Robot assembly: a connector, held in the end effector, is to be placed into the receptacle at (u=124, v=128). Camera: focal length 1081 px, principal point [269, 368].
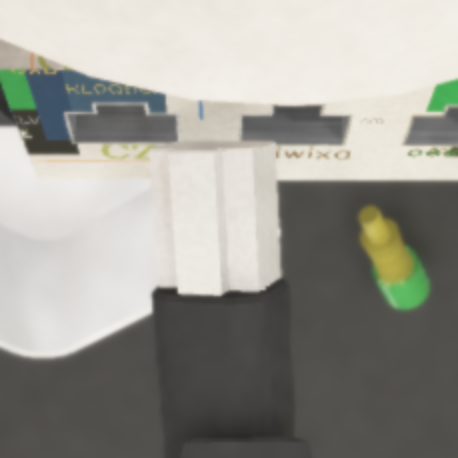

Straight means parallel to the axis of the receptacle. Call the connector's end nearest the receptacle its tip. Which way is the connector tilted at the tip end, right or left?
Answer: Left
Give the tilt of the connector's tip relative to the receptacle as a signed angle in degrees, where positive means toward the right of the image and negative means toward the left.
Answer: -4°
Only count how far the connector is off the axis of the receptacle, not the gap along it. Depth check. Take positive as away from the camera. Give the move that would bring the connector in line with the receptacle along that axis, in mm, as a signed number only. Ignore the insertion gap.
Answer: +8.7
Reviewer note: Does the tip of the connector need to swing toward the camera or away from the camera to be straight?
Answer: The tip needs to swing 32° away from the camera.
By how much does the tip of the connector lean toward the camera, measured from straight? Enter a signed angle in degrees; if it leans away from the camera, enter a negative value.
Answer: 32°
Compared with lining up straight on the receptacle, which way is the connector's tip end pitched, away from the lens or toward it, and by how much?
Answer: Toward the lens, 32°
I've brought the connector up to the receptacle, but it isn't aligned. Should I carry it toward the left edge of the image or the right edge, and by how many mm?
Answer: The left edge, 9.6 mm
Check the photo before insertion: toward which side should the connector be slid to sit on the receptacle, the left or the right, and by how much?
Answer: The left, 9.6 mm
